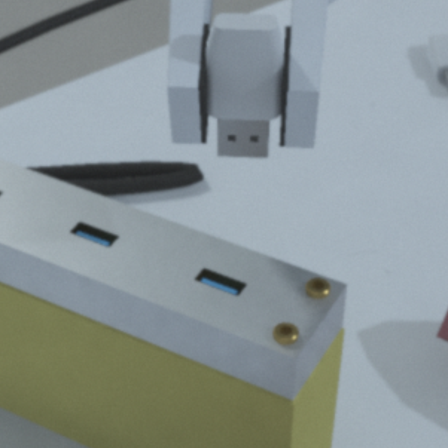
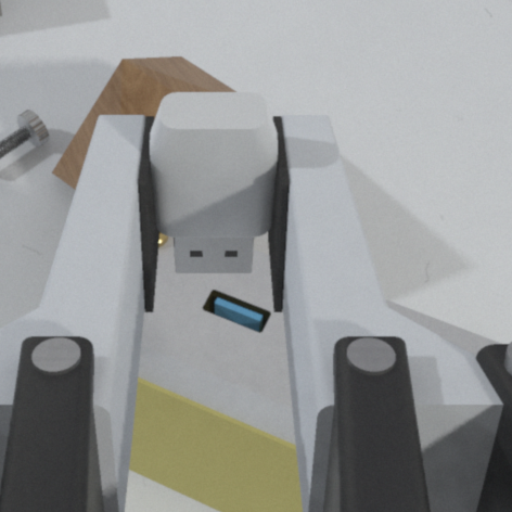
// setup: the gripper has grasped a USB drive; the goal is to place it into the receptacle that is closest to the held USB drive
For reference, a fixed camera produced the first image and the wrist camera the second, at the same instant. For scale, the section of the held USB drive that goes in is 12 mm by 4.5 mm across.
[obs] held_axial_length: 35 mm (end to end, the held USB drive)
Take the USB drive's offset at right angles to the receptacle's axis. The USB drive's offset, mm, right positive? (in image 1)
4.9 mm

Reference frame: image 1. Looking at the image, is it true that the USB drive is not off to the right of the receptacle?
No

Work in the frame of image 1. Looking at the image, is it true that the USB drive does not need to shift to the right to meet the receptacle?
Yes

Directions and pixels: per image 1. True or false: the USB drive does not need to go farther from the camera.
True

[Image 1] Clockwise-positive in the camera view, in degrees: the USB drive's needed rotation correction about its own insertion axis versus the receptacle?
24.8°

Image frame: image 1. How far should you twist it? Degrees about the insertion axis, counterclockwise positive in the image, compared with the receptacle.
-24.8
